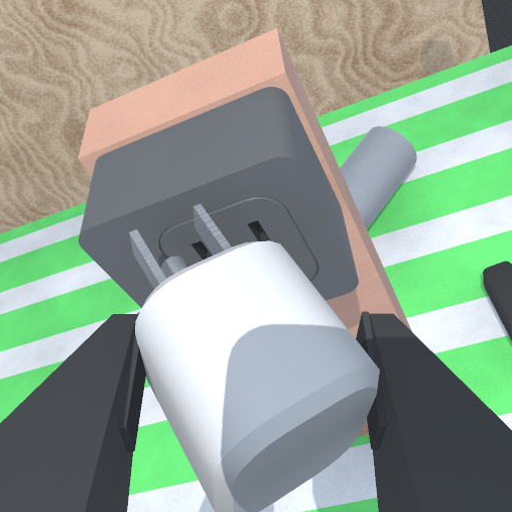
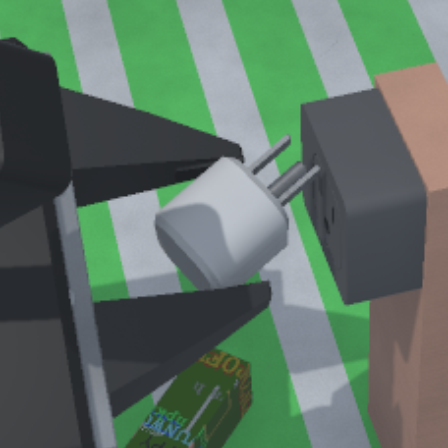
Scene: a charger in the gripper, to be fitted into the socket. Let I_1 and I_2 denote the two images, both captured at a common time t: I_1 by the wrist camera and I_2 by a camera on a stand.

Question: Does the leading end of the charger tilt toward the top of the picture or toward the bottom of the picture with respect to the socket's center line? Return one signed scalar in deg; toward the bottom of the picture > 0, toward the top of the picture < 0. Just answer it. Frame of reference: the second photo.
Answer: -28

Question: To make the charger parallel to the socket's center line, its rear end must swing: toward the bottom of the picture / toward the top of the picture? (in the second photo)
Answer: Up

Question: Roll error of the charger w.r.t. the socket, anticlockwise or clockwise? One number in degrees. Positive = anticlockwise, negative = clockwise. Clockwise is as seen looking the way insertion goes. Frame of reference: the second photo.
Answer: -24

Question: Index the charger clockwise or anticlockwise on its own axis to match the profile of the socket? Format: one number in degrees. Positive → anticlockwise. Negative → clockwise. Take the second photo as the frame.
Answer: 24

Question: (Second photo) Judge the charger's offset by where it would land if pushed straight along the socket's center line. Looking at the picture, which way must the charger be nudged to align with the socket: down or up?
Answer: Down

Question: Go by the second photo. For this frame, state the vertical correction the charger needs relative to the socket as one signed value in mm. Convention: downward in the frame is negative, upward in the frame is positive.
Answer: -17 mm

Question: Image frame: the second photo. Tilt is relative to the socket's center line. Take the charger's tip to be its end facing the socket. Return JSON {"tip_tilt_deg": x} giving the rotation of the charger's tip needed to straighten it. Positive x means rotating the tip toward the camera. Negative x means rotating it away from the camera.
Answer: {"tip_tilt_deg": 4}

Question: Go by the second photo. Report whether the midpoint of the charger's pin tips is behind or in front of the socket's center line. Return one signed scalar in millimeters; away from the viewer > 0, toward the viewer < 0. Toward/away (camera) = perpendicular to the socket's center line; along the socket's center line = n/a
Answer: -4

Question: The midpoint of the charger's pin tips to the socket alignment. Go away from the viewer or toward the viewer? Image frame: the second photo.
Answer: Away
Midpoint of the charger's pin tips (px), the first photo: (168, 244)
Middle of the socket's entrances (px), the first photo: (241, 258)
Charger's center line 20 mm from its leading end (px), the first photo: (218, 322)
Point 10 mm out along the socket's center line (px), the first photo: (244, 295)
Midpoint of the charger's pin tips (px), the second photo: (304, 159)
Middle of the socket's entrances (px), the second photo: (326, 212)
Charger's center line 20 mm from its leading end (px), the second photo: (253, 203)
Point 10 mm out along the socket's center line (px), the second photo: (294, 219)
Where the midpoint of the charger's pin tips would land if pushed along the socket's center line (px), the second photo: (317, 156)
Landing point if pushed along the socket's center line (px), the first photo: (169, 229)

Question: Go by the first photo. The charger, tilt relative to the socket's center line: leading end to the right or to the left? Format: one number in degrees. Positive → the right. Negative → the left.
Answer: -28
